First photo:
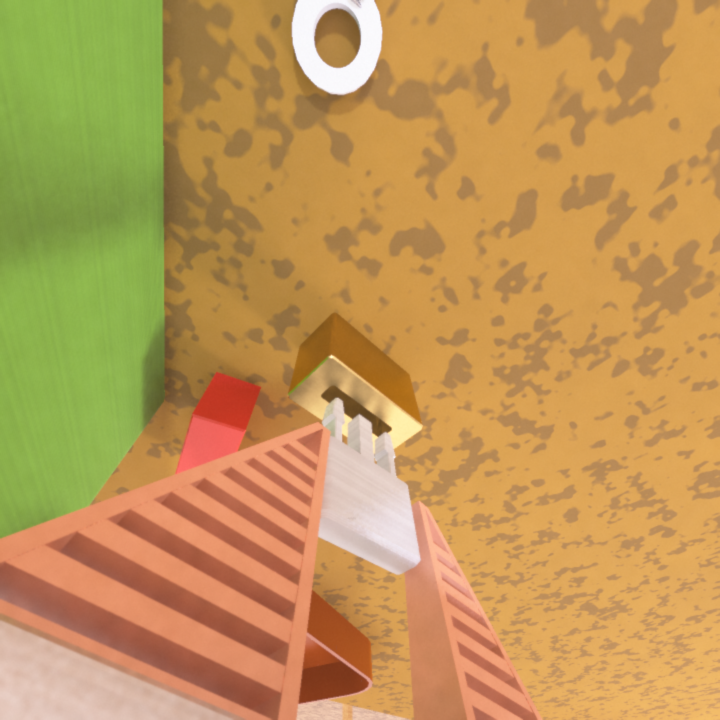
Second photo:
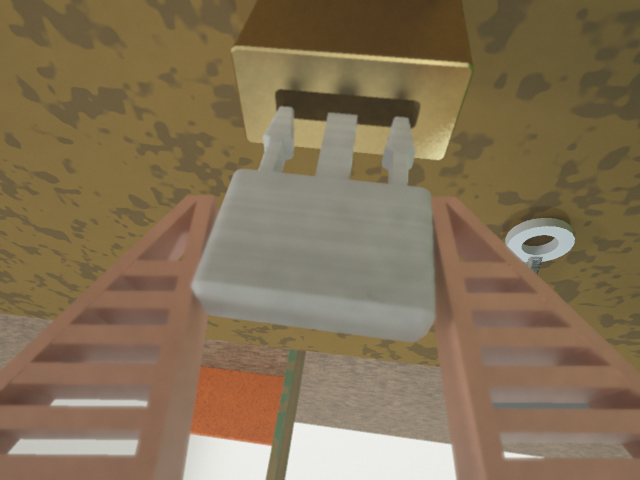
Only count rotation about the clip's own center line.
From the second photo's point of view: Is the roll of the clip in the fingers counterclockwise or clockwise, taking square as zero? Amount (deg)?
0 deg
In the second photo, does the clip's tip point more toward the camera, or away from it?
Away
